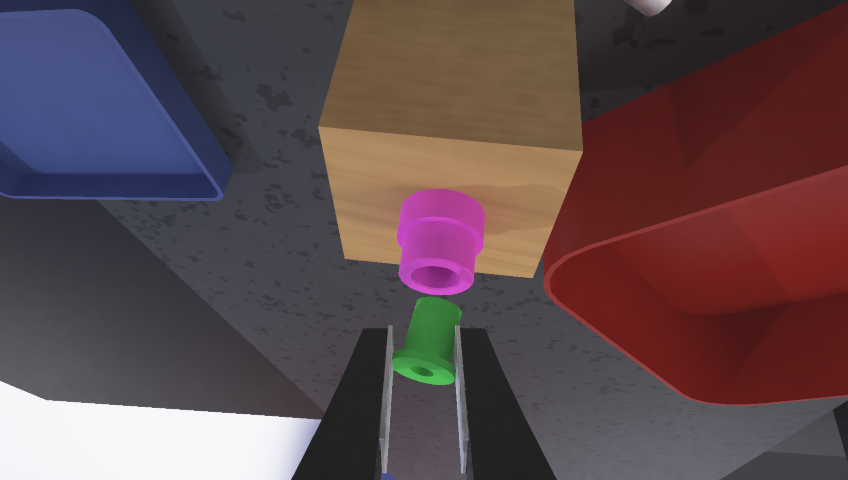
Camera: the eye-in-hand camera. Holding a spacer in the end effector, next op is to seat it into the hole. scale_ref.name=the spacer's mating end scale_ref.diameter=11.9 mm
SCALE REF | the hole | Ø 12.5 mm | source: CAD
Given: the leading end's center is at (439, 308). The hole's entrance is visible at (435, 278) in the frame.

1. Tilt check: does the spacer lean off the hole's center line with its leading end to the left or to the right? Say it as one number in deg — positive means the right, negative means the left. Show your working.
Leading end at (439, 308)
10 mm back along its center line: (429, 344)
If it were straight, that would be at (435, 345)
The difference has a component of 6.0 px to the left
At about 4.07 px/mm, that's 6.0 / 4.07 = 1.5 mm
Its rear end leans asin(1.5 / 10) = 9° that way, so its leading end points to the right
So: 9
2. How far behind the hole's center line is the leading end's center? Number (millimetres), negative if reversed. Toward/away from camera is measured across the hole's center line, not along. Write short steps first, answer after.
Leading end at (439, 308), hole at (435, 278)
Gap along the axis ≈ 9.1 mm
Pushed straight in, it lands at (442, 277)
Its miss has a component of 2.1 px toward the viewer
Scale that way ≈ 1.79 px/mm
Offset = 2.1 / 1.79 = 1.2 mm
So: -1.2
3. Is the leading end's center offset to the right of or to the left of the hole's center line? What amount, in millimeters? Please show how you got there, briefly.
Leading end at (439, 308), hole at (435, 278)
Gap along the axis ≈ 9.1 mm
Pushed straight in, it lands at (442, 277)
Its miss has a component of 6.1 px to the right
Scale that way ≈ 3.77 px/mm
Offset = 6.1 / 3.77 = 1.6 mm
So: 1.6 mm right
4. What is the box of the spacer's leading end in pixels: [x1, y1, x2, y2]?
[416, 296, 461, 319]
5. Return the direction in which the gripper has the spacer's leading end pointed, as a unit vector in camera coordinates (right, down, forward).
[0.25, -0.82, 0.52]
